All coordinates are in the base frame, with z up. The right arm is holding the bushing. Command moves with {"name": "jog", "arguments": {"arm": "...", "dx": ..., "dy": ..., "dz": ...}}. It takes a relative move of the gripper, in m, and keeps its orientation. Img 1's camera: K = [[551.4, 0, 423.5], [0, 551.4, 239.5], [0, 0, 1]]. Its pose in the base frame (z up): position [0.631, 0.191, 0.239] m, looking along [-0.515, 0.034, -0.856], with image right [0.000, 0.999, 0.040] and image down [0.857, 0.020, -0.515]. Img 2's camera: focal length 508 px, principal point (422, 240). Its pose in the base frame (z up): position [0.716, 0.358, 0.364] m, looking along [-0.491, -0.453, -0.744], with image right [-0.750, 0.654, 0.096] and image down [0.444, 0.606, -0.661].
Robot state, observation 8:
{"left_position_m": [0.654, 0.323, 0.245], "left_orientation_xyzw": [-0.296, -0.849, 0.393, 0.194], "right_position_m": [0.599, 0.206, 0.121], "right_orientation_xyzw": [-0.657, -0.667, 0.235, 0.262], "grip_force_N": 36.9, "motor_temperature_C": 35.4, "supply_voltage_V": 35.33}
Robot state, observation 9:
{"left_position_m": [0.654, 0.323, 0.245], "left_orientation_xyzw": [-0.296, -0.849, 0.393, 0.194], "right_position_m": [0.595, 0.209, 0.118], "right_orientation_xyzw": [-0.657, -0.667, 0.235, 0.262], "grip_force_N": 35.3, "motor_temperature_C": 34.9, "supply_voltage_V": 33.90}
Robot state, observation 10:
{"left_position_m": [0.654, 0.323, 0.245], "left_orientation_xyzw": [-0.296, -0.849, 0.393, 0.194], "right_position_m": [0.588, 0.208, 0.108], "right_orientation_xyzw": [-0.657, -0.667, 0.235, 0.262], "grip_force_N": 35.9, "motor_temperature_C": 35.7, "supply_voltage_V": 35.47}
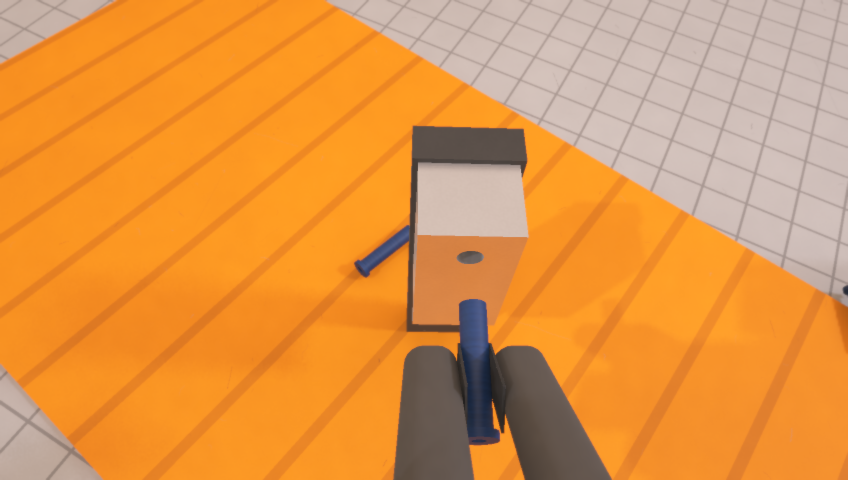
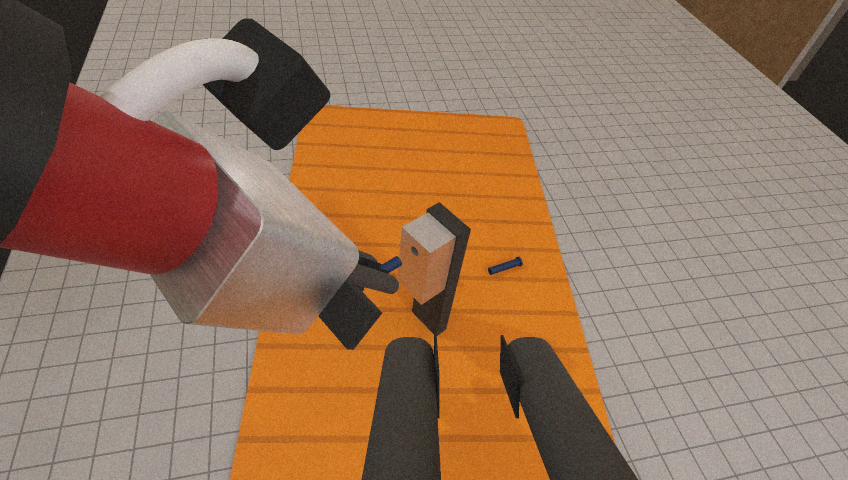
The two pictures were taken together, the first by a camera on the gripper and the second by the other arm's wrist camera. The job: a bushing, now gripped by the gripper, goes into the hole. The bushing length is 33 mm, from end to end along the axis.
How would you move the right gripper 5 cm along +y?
{"name": "jog", "arguments": {"arm": "right", "dx": 0.000, "dy": 0.050, "dz": 0.000}}
